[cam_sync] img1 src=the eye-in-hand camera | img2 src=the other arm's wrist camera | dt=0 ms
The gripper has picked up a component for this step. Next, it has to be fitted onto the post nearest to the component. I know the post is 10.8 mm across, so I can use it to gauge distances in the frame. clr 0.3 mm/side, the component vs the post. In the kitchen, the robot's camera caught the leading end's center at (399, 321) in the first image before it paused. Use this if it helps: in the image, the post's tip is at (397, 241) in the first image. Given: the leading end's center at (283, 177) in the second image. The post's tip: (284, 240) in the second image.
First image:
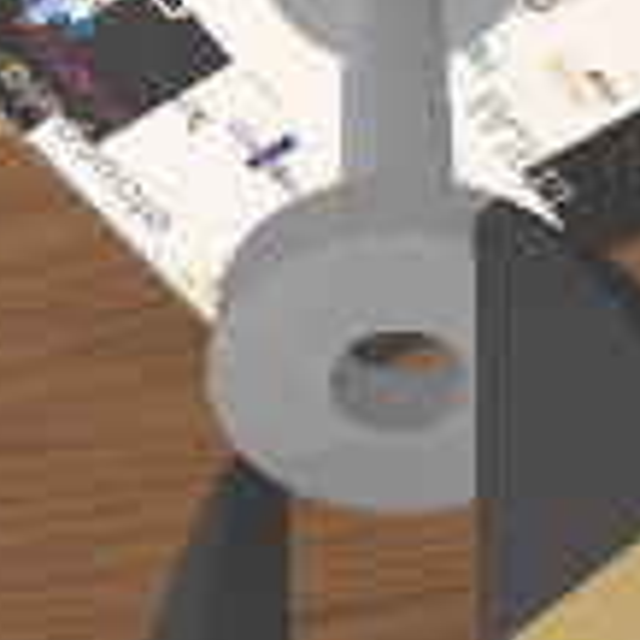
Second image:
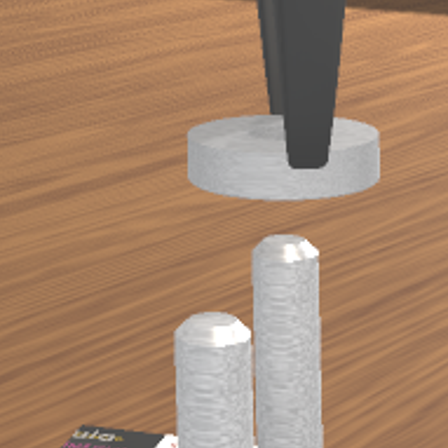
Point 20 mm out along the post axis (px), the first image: (400, 402)
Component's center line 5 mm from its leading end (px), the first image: (399, 362)
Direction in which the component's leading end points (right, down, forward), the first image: [0.00, -0.65, 0.76]
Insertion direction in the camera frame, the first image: [0.00, -0.65, 0.76]
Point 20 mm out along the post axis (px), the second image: (281, 120)
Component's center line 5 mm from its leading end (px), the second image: (282, 147)
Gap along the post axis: 10.4 mm
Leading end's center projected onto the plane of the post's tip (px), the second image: (284, 240)
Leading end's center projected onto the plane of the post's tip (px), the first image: (397, 241)
